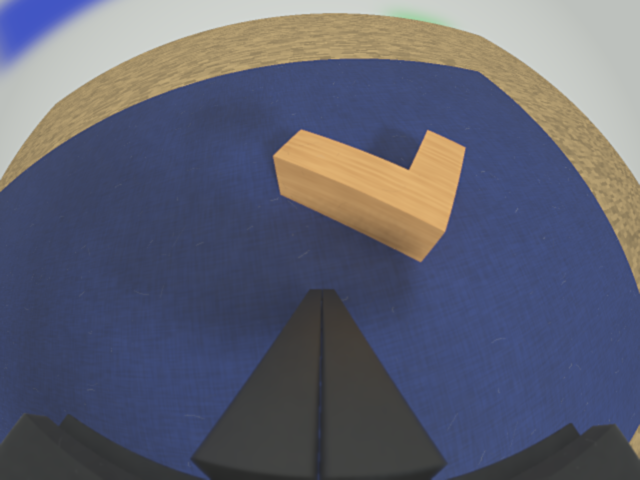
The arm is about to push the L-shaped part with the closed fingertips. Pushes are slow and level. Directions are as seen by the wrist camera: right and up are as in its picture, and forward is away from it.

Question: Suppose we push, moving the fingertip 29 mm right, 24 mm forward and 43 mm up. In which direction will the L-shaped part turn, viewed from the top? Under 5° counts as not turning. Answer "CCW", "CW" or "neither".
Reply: neither
